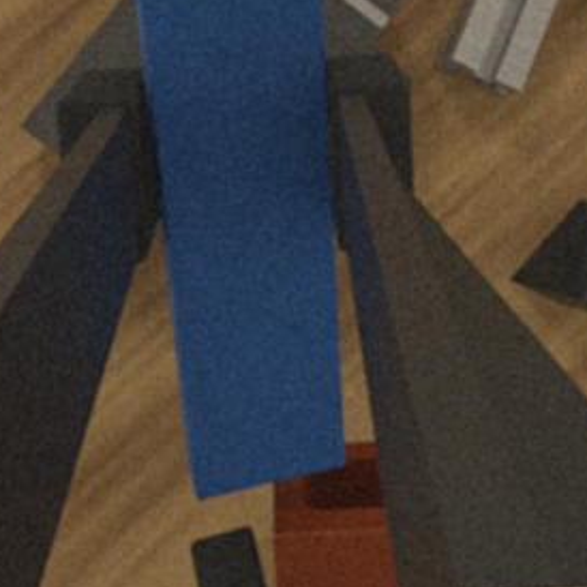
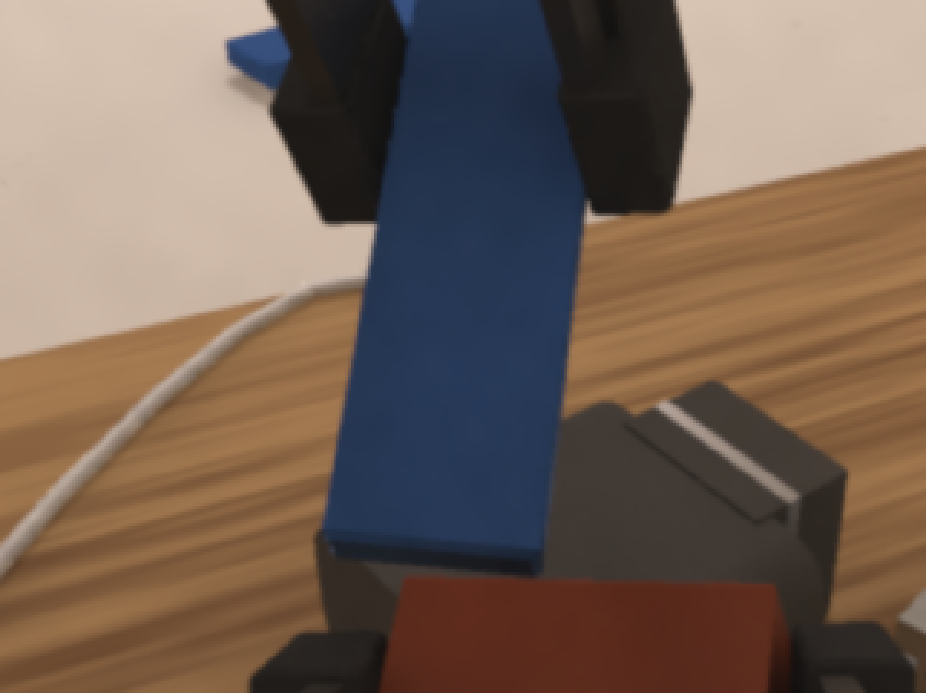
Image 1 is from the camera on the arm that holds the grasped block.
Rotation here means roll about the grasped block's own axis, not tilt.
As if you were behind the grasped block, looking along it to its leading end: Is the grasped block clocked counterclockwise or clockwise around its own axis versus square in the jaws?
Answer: counterclockwise
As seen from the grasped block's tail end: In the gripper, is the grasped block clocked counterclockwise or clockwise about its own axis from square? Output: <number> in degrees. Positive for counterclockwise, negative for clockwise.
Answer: 14
